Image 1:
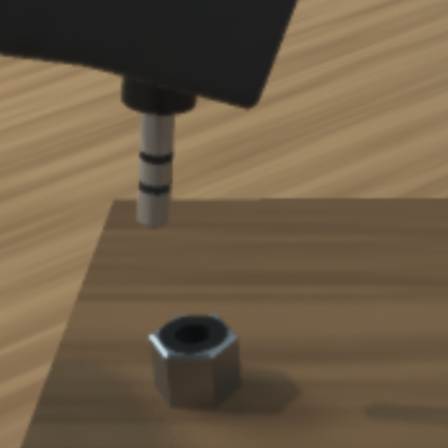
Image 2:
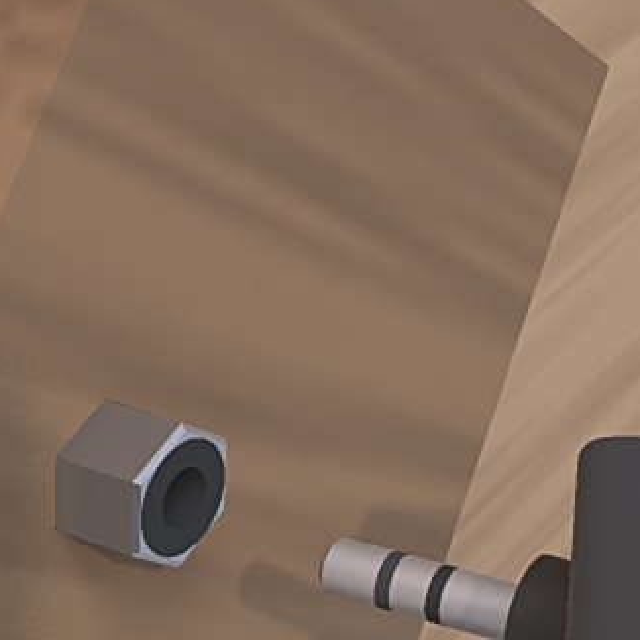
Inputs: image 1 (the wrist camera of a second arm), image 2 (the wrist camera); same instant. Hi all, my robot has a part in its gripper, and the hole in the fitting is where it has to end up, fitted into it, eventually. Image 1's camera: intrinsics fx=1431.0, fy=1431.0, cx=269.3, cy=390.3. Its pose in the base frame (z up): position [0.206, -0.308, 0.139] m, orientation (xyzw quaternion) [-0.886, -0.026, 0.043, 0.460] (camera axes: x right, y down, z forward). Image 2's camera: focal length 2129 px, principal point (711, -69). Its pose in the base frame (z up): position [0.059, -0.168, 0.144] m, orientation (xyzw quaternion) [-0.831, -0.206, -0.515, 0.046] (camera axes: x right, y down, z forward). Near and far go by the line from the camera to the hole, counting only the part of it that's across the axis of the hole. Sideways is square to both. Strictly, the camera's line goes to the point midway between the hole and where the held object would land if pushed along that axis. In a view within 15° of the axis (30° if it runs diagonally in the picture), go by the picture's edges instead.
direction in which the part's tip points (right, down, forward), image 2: [-0.93, -0.14, 0.33]
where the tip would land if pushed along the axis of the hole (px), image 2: (152, 502)
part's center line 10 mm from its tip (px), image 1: (157, 137)
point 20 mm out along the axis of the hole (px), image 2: (424, 580)
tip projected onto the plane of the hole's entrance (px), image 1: (166, 337)
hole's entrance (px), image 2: (183, 497)
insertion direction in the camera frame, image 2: [-0.87, -0.14, 0.47]
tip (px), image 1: (153, 223)
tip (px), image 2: (329, 563)

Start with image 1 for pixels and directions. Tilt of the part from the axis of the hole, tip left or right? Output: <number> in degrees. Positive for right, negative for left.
-8

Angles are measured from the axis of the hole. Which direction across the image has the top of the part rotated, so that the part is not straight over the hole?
Right
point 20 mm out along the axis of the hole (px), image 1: (177, 176)
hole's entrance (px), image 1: (193, 334)

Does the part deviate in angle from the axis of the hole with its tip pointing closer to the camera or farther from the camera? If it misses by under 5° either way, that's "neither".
neither
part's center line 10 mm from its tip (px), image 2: (471, 602)
